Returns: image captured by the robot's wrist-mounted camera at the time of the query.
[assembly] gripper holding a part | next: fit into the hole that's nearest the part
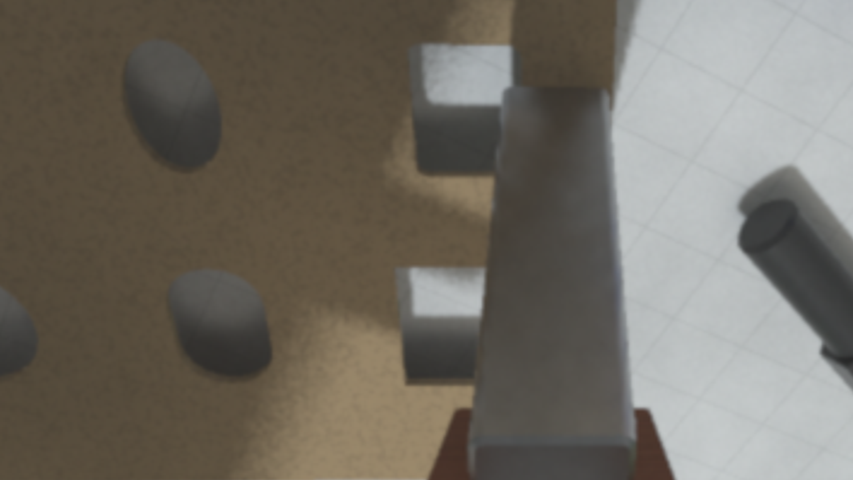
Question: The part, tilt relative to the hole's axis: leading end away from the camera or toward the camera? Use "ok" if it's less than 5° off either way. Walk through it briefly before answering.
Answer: If it were straight, the part would be seen about 30° from end-on
It's seen about 30° from end-on
Its back end leans 30 - 30 = 0°
So: ok
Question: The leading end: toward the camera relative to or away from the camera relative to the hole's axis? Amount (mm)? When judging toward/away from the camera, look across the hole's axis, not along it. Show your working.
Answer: Leading end at (555, 148), hole at (466, 113)
Gap along the axis ≈ 0.2 mm
Pushed straight in, it lands at (555, 148)
Its miss has a component of 26.4 px away from the camera
Scale that way ≈ 4.77 px/mm
Offset = 26.4 / 4.77 = 5.5 mm
So: away, 5.5 mm
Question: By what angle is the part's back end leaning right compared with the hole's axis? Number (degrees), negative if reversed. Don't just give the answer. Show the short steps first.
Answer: Leading end at (555, 148)
50 mm back along its center line: (553, 322)
If it were straight, that would be at (553, 322)
The difference has a component of 0.0 px left
At about 6.82 px/mm, that's 0.0 / 6.82 = 0.0 mm
Its back end leans asin(0.0 / 50) = 0° that way
So: 0
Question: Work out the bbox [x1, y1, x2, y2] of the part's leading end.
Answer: [506, 88, 604, 204]
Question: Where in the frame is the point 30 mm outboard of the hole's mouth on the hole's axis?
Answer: (452, 205)
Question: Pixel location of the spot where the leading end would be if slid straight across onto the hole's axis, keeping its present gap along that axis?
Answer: (466, 114)
